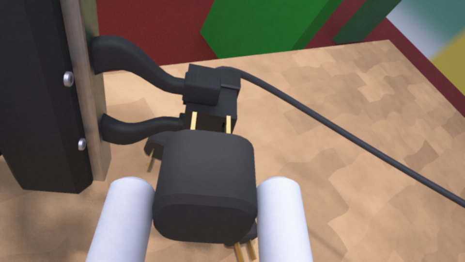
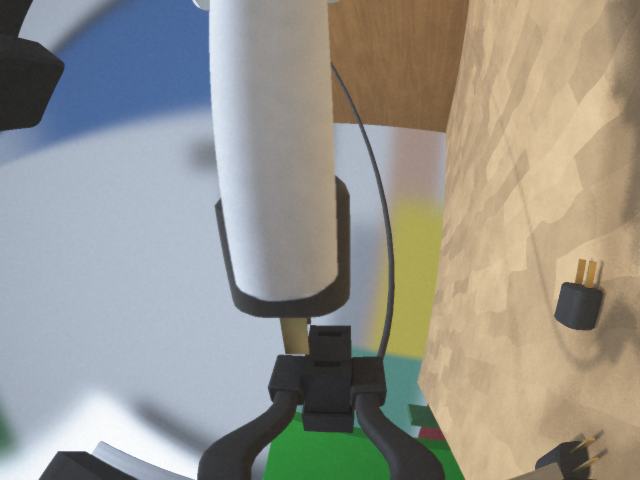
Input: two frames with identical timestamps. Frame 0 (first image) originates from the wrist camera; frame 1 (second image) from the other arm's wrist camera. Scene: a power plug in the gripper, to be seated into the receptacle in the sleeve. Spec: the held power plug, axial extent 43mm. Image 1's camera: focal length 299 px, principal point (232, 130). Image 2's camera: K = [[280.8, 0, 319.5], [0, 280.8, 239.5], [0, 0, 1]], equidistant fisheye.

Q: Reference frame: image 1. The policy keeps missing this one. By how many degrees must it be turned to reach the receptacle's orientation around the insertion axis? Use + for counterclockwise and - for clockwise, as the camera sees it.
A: -4.1°
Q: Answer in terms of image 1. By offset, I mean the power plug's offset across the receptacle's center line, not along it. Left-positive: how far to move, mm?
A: 1 mm
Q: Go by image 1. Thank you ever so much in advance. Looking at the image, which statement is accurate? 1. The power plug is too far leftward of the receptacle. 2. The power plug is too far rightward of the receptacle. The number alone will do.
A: 2
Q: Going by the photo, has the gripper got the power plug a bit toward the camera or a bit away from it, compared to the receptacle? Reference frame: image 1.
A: A bit toward the camera, 8 mm.
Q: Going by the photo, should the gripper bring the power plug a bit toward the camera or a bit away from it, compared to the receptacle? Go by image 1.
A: A bit away from the camera, 8 mm.
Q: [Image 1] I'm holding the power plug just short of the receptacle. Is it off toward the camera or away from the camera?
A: It's off toward the camera.
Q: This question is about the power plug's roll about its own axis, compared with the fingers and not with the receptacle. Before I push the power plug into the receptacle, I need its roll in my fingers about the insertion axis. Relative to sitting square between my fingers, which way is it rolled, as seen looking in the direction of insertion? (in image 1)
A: Clockwise
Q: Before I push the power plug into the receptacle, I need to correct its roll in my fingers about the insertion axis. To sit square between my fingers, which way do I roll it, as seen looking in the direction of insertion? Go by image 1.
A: Counterclockwise
